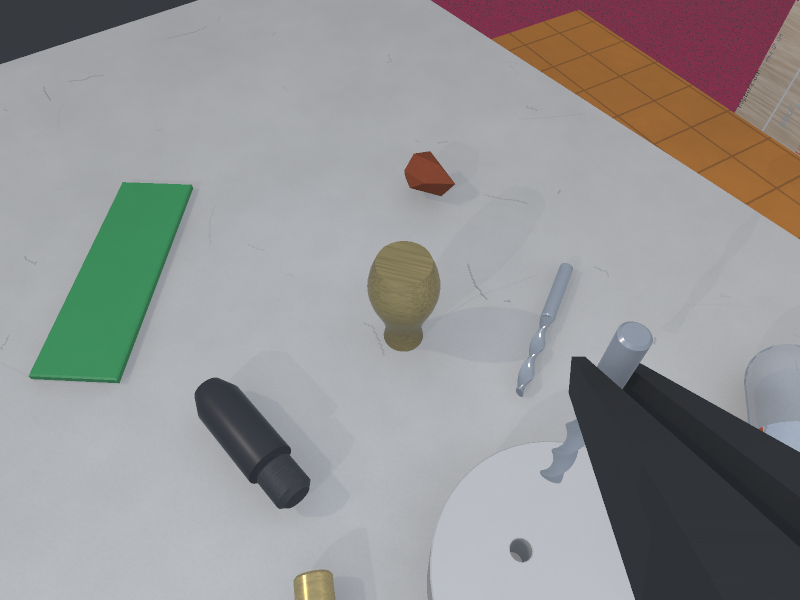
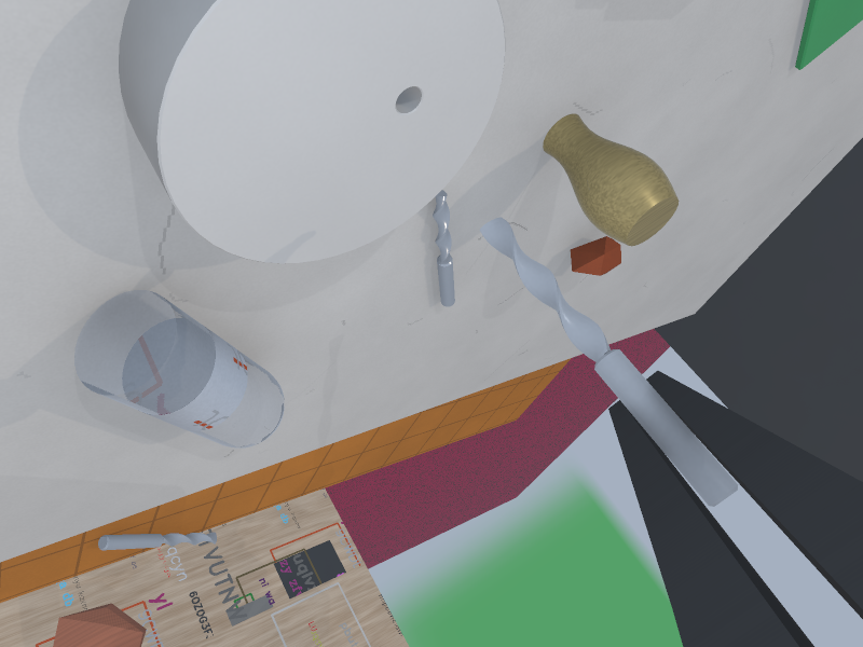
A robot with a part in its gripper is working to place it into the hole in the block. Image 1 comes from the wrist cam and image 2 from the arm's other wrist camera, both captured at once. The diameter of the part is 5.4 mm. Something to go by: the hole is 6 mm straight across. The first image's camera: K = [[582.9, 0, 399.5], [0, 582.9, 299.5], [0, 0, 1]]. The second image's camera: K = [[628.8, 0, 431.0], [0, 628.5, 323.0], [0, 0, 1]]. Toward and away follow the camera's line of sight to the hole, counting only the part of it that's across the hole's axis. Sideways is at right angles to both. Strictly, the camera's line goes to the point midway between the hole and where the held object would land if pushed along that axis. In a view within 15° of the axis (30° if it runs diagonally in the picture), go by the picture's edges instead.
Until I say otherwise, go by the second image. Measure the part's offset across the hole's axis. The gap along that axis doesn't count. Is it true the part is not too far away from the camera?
No

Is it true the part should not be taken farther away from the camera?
Yes

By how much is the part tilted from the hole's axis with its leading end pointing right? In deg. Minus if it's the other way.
0

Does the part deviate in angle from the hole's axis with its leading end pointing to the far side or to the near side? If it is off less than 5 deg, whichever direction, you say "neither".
neither
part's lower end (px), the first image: (550, 476)
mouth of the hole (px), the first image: (521, 549)
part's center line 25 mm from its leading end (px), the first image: (576, 433)
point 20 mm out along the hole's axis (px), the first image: (535, 529)
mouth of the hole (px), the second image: (409, 101)
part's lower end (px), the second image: (491, 224)
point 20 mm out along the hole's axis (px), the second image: (464, 163)
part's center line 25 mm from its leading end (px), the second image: (571, 317)
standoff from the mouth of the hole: 27.6 mm
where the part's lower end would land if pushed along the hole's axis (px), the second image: (417, 138)
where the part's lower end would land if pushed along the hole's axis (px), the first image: (529, 511)
